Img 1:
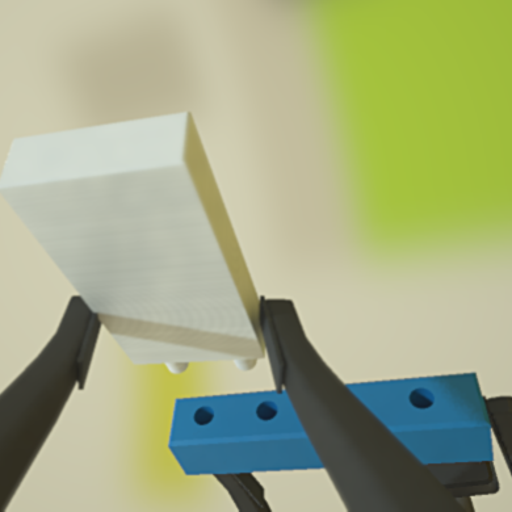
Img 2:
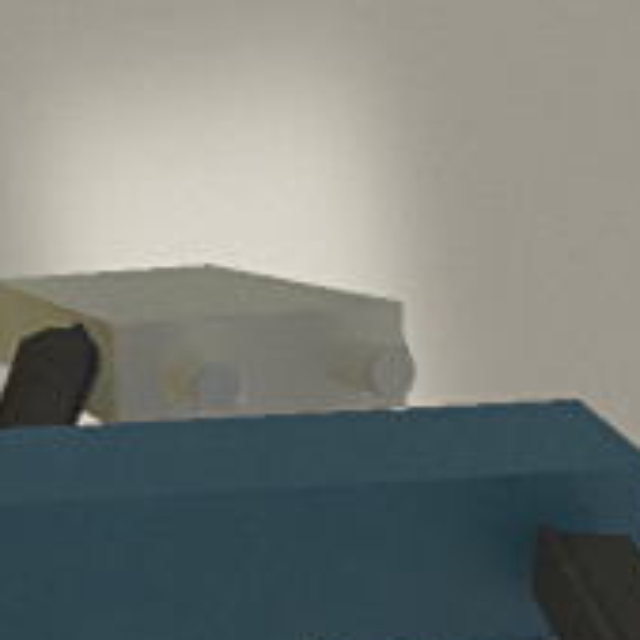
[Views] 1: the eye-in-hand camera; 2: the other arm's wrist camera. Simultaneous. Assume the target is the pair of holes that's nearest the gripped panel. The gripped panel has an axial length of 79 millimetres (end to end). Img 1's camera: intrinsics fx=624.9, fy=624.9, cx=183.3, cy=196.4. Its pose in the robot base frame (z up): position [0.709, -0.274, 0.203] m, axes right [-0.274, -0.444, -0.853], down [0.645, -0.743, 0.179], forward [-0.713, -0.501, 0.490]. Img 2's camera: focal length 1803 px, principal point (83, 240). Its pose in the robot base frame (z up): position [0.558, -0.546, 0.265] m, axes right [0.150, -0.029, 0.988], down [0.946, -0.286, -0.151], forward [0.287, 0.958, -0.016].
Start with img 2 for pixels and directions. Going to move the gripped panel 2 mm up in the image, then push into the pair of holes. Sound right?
No. That move goes the wrong way. Swing the gripped panel's rear end 5° right and 12° up in the image, pivoting on its tip. Move the gripped panel 2 mm down in the image. Then guide it straight in.
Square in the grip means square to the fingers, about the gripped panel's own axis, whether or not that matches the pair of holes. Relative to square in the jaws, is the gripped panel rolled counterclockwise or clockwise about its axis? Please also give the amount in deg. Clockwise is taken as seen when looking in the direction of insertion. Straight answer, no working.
Clockwise, 4°
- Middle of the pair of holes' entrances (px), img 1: (234, 413)
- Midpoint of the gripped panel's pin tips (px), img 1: (212, 362)
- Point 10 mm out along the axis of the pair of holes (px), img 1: (223, 391)
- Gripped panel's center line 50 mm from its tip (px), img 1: (150, 251)
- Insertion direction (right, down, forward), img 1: [0.33, 0.76, 0.56]
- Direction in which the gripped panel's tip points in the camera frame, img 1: [0.27, 0.62, 0.74]
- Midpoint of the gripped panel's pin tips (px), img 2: (307, 381)
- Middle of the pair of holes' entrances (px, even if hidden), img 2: (364, 479)
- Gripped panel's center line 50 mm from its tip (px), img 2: (161, 331)
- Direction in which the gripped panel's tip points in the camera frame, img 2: [0.23, 0.05, -0.97]
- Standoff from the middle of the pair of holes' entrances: 19 mm
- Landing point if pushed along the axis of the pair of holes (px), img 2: (370, 457)
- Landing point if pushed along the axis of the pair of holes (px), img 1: (234, 406)
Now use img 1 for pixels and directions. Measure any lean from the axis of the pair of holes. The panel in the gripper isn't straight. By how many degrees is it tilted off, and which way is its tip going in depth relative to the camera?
13°, tip away from the camera
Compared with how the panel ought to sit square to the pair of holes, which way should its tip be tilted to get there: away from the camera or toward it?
Toward it
